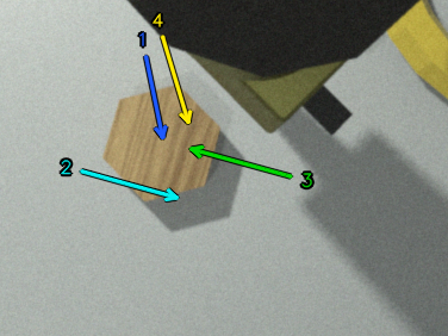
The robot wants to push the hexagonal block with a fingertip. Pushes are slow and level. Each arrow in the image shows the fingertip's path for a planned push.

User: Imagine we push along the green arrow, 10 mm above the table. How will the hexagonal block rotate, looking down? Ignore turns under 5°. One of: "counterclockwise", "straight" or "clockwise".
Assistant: straight
